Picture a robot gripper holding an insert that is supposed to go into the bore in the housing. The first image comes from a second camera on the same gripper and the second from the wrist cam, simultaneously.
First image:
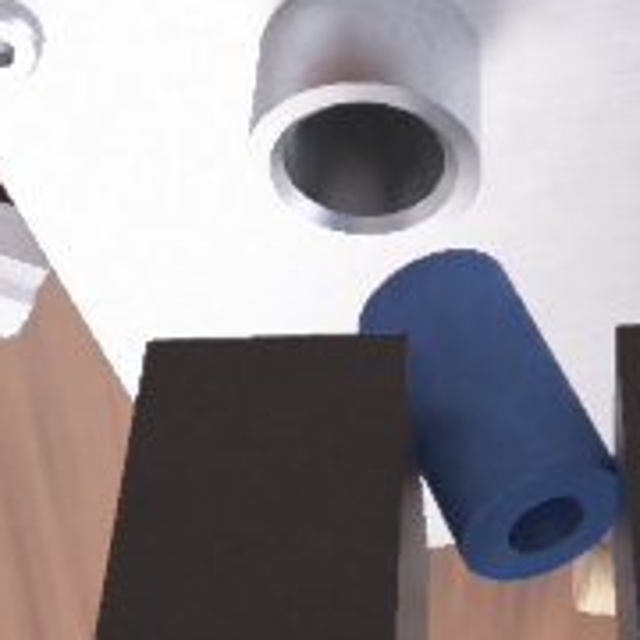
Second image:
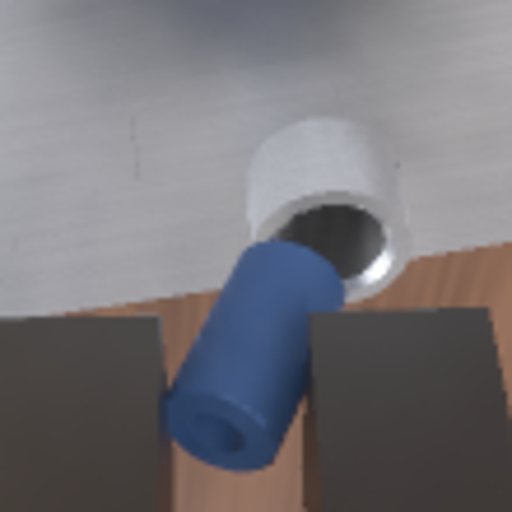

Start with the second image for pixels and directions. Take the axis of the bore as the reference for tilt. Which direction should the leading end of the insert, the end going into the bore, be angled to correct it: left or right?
left
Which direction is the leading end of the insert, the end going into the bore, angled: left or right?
right
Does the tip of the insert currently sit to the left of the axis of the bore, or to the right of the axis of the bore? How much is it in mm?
Left, 4 mm
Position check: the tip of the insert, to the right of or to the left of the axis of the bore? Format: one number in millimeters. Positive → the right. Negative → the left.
-4
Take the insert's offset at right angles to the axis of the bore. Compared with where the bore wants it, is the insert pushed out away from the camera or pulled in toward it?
Pulled in
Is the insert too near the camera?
Yes
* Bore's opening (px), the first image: (363, 170)
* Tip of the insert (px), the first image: (433, 308)
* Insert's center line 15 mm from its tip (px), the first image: (534, 500)
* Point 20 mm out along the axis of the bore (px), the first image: (348, 435)
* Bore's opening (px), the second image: (331, 250)
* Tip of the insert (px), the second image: (290, 283)
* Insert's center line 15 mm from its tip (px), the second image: (225, 417)
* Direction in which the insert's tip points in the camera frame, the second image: [0.37, -0.63, 0.68]
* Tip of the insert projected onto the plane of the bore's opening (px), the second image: (286, 219)
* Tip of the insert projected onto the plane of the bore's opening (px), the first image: (435, 214)
